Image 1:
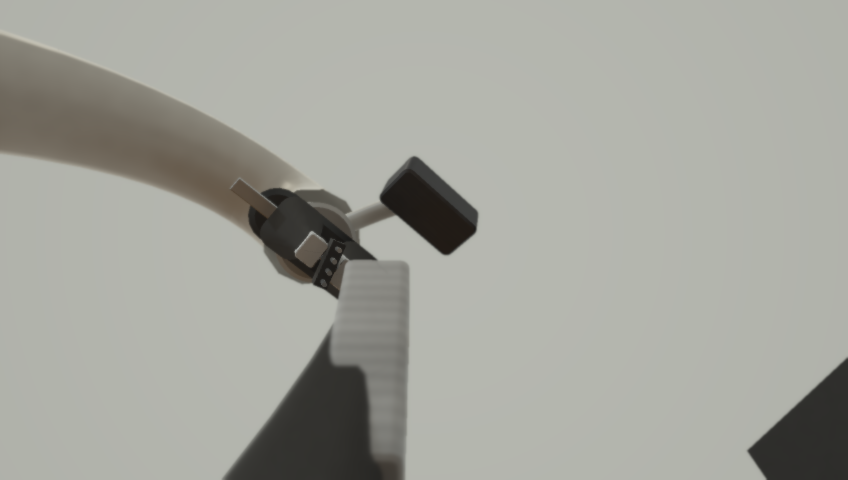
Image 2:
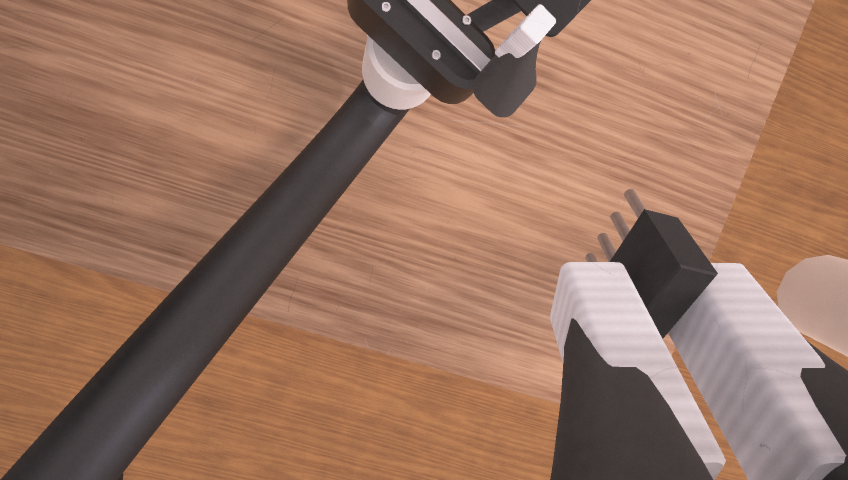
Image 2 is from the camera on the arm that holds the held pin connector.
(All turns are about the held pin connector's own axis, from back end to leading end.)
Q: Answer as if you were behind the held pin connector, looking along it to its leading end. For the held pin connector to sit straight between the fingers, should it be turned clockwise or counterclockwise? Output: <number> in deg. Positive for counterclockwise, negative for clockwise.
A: 15

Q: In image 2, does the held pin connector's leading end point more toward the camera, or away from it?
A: Away

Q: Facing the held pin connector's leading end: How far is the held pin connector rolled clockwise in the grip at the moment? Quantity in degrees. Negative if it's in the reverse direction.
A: -15
